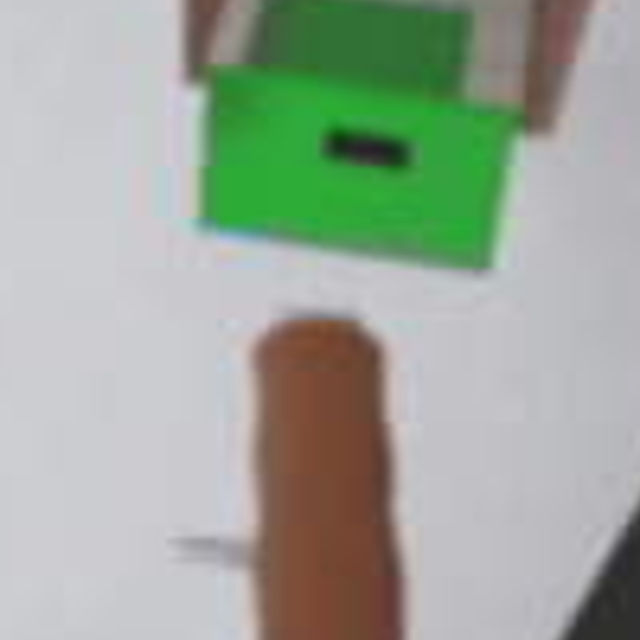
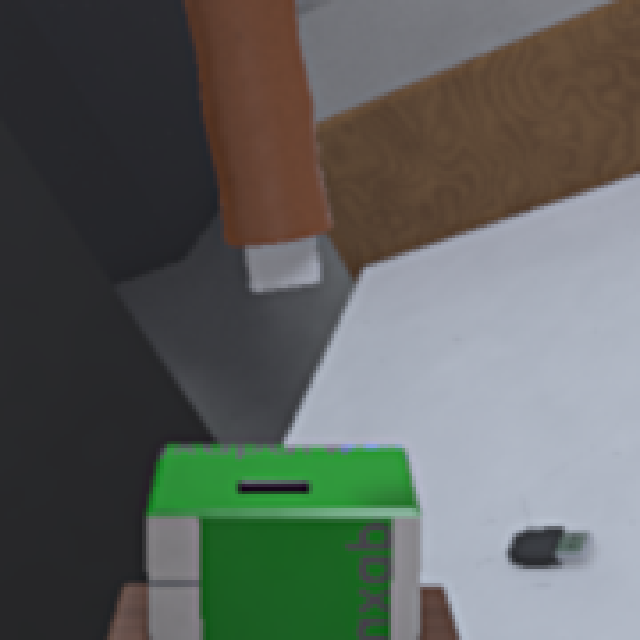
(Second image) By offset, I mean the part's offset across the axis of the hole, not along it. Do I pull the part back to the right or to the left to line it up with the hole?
left
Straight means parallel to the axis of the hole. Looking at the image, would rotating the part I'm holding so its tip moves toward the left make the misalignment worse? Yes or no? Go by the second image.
No
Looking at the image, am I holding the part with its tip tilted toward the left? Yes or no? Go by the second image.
No
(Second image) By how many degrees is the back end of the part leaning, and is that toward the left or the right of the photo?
9°, toward the left.
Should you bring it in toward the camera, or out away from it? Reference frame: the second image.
In toward the camera
